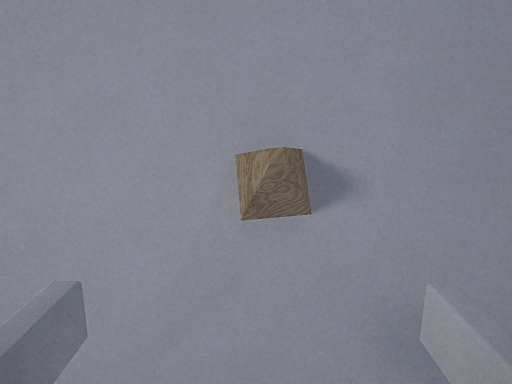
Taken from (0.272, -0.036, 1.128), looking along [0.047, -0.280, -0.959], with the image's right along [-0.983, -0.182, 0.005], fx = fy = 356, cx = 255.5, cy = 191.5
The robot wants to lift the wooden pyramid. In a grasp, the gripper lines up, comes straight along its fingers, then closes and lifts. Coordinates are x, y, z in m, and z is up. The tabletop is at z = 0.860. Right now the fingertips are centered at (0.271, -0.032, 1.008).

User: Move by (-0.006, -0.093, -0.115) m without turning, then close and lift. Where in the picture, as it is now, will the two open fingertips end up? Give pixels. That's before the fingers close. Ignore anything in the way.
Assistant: (210, 168) and (362, 170)

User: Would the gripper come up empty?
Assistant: No

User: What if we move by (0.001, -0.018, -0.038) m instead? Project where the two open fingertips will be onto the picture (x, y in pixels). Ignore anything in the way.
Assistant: (137, 262) and (381, 264)

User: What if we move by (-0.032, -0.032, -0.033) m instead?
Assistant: (216, 243) and (464, 245)

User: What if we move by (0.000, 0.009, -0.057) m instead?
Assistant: (135, 324) and (365, 326)
